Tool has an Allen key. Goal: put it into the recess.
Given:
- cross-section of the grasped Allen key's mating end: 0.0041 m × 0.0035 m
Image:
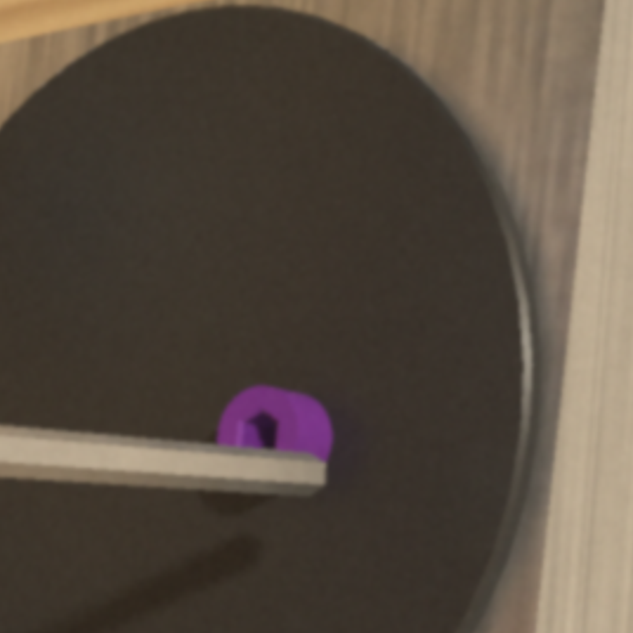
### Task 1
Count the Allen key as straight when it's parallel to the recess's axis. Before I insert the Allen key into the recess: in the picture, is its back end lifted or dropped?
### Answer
Dropped

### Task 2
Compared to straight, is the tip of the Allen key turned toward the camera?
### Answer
Yes

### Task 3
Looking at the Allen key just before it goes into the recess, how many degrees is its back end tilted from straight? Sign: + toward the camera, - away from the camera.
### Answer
-1.8°

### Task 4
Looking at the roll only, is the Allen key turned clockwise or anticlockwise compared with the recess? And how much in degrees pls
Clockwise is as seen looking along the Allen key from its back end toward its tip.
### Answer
Anticlockwise, 4.9 degrees

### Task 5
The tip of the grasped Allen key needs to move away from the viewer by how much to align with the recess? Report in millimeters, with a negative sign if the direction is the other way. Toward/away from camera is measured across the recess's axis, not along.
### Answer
12.6

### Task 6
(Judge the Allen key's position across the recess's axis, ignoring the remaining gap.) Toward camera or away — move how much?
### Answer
12.6 mm away from the camera.

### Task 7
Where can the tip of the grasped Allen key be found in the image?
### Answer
(311, 474)

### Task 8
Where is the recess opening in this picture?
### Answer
(256, 434)

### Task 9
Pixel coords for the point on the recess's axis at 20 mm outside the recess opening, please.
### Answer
(129, 410)

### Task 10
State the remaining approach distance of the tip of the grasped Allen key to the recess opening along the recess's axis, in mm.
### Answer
7.1 mm

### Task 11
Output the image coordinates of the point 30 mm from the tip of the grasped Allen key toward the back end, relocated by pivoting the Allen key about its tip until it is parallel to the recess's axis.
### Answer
(99, 438)

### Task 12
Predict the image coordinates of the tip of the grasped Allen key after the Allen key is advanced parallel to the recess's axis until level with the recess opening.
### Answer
(354, 482)
